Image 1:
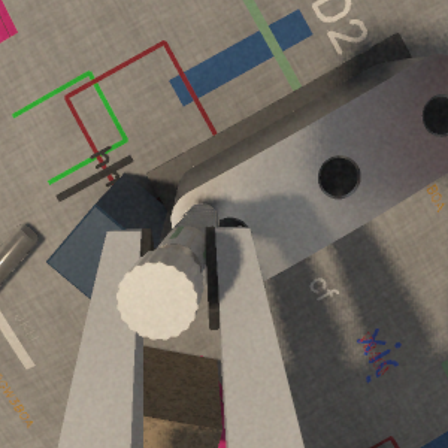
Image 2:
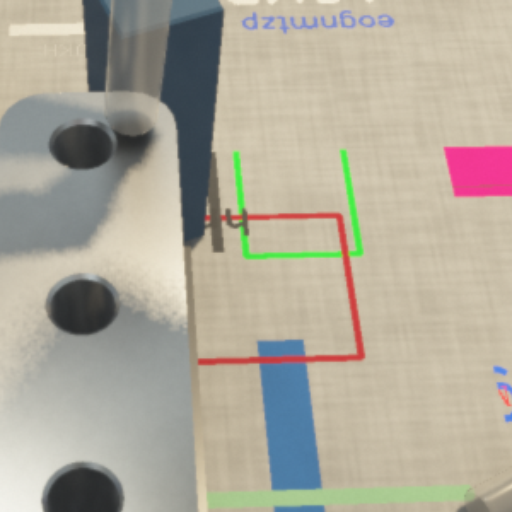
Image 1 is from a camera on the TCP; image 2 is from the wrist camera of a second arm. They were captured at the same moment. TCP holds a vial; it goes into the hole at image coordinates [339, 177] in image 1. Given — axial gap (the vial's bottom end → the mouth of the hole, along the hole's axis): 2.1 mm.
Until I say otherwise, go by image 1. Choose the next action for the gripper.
Tilt the vial's tail end 4.9° right and 2.8° down in the image, pivoting on its tip. Shift the vial 38.1 mm right and 11.0 mm up in the image. Then push it straight in.
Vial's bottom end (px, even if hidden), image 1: (202, 220)
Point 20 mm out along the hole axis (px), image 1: (356, 187)
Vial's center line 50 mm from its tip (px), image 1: (181, 258)
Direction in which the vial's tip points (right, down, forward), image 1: [0.03, 0.09, 1.00]
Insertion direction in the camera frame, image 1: [-0.06, 0.04, 1.00]
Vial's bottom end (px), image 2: (130, 118)
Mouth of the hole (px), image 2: (82, 303)
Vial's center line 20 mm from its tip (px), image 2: (139, 25)
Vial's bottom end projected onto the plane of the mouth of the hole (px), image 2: (130, 126)
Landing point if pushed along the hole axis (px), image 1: (201, 218)
